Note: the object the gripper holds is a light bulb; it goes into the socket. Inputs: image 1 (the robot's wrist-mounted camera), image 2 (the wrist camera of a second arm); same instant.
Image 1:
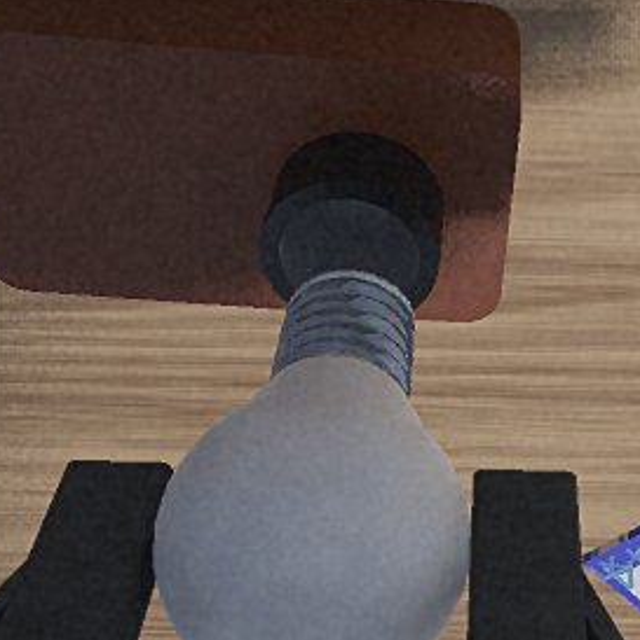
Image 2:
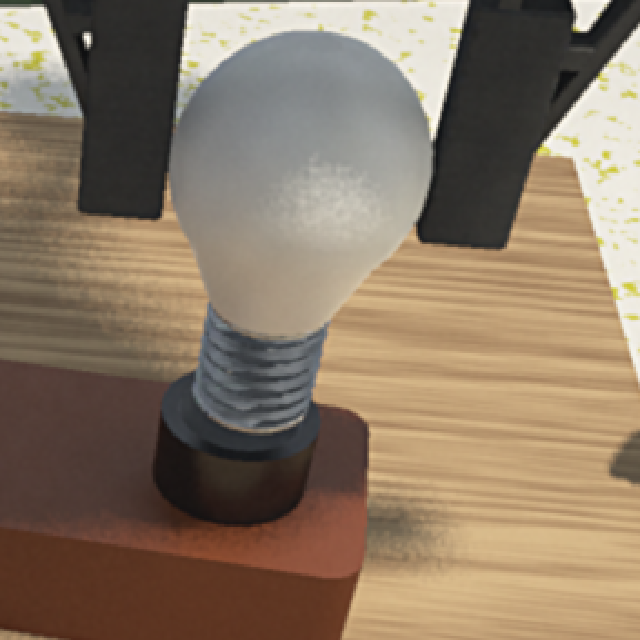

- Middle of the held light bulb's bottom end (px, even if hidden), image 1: (351, 317)
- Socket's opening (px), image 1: (349, 258)
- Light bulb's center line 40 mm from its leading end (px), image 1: (312, 566)
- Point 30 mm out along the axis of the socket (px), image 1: (320, 417)
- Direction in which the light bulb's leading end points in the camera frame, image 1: [-0.01, -0.64, 0.77]
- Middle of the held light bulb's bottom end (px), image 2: (250, 398)
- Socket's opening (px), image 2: (240, 411)
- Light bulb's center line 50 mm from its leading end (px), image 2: (318, 66)
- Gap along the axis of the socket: 6.2 mm
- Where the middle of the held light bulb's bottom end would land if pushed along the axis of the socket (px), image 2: (244, 432)
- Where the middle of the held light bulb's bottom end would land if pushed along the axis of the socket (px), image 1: (356, 288)

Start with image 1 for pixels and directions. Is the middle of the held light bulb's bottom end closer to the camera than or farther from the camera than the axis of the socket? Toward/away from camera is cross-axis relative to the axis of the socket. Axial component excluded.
Farther

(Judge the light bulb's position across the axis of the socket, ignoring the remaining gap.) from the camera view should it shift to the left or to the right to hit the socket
to the left

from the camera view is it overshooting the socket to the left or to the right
to the right

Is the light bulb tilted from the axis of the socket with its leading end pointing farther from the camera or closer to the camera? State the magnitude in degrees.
Closer, 1°

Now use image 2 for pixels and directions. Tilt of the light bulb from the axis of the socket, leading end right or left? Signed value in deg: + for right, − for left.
0
